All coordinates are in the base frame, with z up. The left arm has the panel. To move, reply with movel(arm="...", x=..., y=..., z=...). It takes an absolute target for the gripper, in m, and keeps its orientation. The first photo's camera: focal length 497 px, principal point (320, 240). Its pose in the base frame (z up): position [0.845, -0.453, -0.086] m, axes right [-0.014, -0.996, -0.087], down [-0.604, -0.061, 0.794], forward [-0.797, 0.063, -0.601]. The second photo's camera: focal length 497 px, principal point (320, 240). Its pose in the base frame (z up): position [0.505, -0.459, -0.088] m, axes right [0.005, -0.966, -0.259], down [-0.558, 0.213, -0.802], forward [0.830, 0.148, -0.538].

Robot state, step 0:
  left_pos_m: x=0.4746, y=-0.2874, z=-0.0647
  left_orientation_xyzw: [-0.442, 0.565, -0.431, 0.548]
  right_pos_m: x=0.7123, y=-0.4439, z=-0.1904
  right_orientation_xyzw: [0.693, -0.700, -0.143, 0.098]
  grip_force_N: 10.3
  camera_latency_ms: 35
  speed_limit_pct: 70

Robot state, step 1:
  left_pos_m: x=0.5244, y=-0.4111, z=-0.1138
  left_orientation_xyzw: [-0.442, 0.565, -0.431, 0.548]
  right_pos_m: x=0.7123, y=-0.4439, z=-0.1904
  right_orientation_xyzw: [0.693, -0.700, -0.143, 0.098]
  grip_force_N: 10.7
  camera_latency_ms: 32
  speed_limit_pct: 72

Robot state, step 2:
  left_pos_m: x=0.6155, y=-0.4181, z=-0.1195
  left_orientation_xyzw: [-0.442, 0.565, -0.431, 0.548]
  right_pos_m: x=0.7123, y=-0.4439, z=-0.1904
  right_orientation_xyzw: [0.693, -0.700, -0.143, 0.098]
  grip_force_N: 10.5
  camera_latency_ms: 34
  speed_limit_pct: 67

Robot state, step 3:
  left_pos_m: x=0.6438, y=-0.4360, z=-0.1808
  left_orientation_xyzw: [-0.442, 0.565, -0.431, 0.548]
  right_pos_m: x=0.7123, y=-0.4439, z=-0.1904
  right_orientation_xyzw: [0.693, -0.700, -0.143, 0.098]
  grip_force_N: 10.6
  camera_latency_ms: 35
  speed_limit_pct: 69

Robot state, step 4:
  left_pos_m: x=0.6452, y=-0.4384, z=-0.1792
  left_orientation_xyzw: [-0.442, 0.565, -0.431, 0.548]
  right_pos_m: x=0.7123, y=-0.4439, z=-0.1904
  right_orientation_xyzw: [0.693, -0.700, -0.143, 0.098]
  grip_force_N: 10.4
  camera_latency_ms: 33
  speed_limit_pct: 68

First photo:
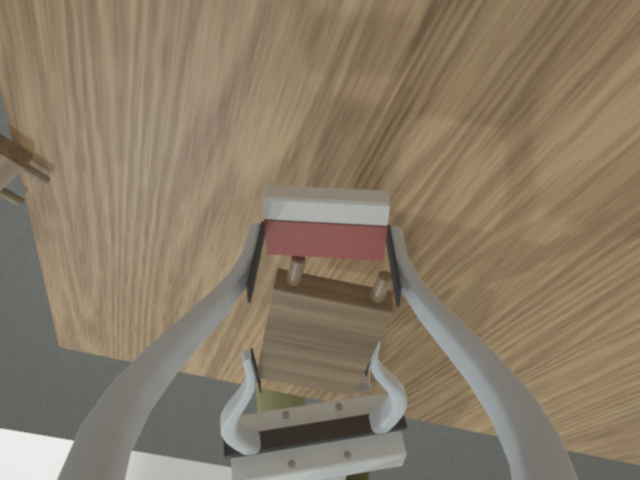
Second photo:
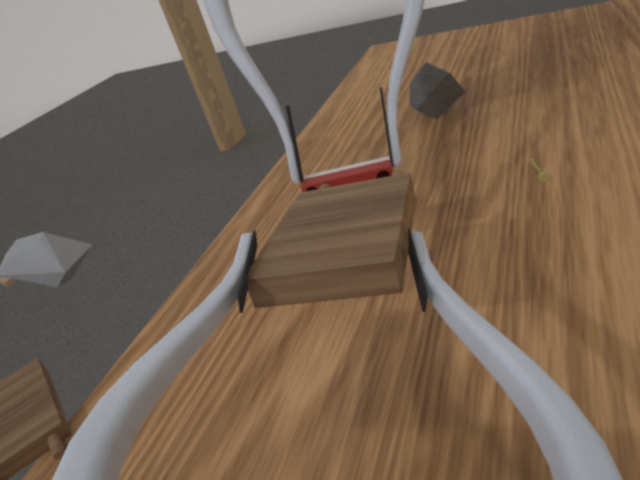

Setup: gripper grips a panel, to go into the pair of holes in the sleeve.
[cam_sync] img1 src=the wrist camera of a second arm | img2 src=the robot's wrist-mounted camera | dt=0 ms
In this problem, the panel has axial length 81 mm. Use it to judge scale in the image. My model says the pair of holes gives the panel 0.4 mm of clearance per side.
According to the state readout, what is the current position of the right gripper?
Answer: x=0.7123, y=-0.4439, z=-0.1904
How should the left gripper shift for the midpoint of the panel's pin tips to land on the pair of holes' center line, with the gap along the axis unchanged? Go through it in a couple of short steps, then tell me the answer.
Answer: Now at x=0.6452, y=-0.4384, z=-0.1792
Move by x=-0.0003, y=0.0065, z=-0.0011
x: 0.6452 - 0.0003 = 0.6449
y: -0.4384 + 0.0065 = -0.4319
z: -0.1792 - 0.0011 = -0.1803
Final answer: movel(arm="left", x=0.6449, y=-0.4319, z=-0.1803)
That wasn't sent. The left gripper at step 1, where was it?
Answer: x=0.5244, y=-0.4111, z=-0.1138
